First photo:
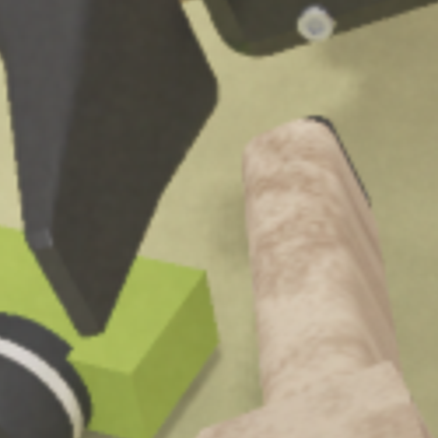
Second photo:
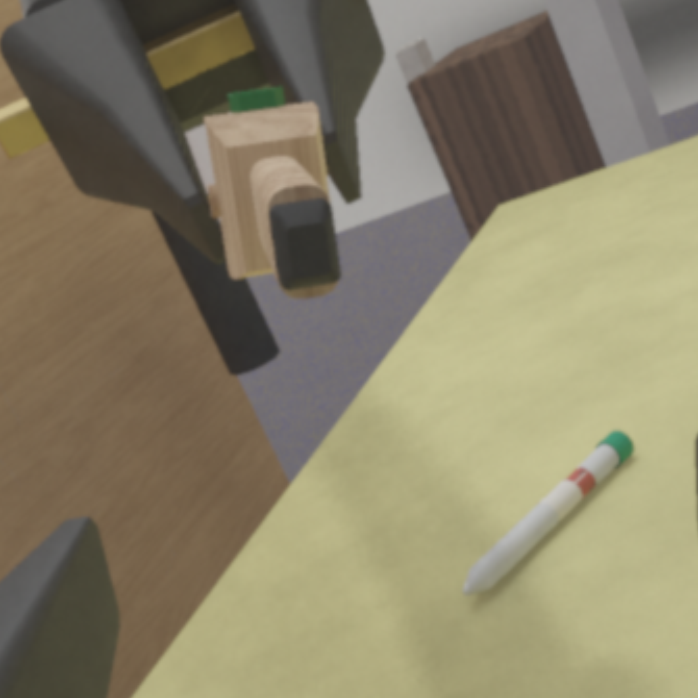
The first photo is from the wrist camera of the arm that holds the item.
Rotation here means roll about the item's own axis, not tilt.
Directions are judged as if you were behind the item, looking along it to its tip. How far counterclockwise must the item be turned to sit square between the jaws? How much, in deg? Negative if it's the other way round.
-16
